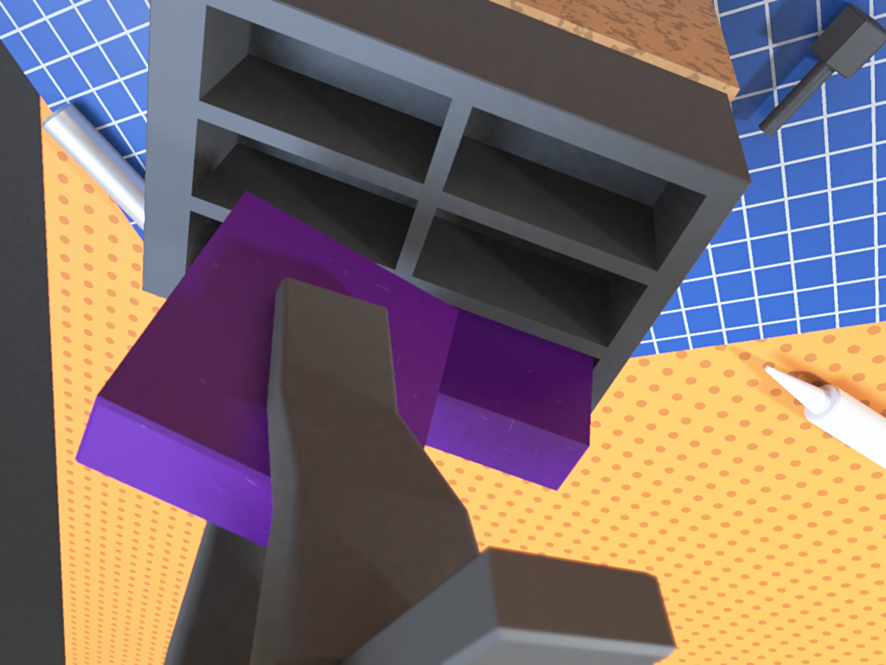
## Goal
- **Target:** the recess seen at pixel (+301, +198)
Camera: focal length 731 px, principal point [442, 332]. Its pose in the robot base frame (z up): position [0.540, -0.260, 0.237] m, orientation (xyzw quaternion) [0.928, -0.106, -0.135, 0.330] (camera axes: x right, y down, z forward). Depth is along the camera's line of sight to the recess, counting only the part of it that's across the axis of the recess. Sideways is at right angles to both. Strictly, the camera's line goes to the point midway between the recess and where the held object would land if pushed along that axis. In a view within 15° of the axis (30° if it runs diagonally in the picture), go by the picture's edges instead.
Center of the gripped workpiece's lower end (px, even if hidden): [339, 279]
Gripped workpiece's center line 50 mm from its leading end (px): [239, 494]
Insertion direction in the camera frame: [0.18, -0.64, 0.75]
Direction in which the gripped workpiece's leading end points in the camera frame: [0.17, -0.65, 0.74]
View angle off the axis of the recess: 37°
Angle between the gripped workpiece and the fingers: 17°
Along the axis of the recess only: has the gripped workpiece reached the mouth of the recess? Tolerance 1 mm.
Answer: No
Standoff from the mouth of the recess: 1.9 cm
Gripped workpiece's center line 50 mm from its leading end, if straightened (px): [236, 490]
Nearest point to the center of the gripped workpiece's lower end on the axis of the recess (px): [268, 249]
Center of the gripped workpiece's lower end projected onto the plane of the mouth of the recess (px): [365, 225]
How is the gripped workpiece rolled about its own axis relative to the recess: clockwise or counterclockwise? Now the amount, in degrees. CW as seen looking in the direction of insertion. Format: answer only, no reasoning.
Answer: Clockwise, 13°
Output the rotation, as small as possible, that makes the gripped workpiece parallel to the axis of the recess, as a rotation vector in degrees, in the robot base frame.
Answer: [-1, 0, 0]
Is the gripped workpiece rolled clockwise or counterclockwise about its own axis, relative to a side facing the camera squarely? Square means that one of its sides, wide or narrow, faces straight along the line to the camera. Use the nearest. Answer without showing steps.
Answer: Clockwise
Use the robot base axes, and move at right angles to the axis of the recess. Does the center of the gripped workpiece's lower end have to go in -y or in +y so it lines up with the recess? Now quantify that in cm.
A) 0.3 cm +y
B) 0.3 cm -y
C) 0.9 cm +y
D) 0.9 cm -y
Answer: C
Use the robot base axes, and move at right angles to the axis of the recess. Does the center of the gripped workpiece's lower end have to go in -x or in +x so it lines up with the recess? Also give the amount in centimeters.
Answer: -x, 1.1 cm
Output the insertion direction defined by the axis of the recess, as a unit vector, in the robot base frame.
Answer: [0.00, 0.00, -1.00]
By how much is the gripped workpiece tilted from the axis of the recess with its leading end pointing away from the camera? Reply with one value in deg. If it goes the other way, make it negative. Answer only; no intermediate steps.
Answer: 0
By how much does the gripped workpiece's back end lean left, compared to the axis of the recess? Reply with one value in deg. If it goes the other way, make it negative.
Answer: -1
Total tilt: 1°
